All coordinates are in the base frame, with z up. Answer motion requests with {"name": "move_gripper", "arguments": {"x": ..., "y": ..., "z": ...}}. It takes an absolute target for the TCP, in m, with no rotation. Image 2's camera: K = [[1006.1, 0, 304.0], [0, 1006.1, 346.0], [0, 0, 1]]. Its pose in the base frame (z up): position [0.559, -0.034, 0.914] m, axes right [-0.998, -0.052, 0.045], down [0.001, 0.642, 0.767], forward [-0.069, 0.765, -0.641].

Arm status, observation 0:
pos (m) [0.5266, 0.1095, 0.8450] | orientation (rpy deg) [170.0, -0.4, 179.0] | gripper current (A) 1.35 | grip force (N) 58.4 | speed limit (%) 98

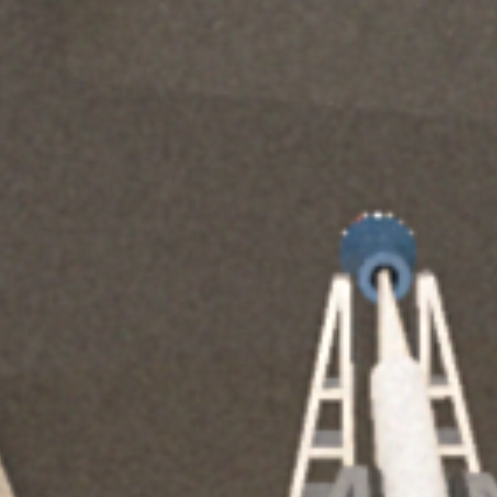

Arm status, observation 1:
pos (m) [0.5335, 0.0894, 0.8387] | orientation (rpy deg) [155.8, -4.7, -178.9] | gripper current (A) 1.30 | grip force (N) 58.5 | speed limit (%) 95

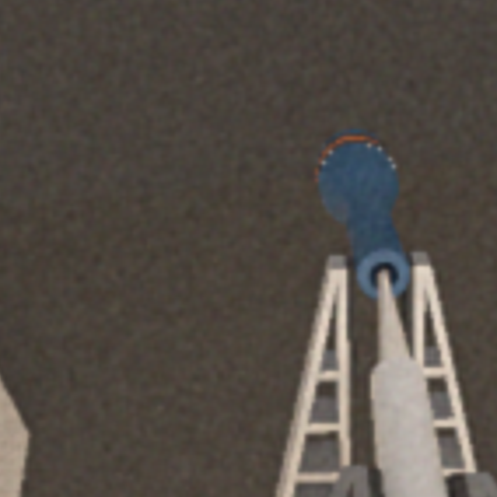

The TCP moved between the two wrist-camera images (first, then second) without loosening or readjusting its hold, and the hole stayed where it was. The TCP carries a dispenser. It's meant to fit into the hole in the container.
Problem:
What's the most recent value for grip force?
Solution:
58.5 N

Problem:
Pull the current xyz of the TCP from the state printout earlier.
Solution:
[0.5335, 0.0894, 0.8387]

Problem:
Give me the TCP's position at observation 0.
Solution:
[0.5266, 0.1095, 0.8450]

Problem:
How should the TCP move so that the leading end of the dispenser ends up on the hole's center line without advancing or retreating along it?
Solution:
{"name": "move_gripper", "arguments": {"x": 0.5331, "y": 0.0906, "z": 0.8393}}
